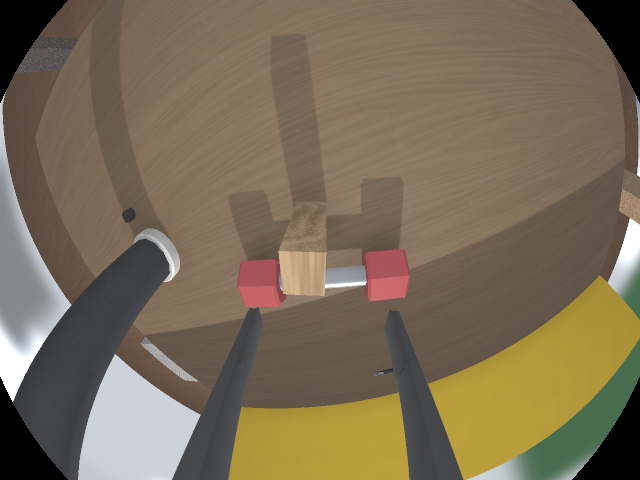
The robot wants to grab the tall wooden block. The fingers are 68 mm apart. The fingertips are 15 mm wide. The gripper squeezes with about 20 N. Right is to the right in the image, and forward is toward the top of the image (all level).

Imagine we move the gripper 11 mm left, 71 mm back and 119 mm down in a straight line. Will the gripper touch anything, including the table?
Yes.
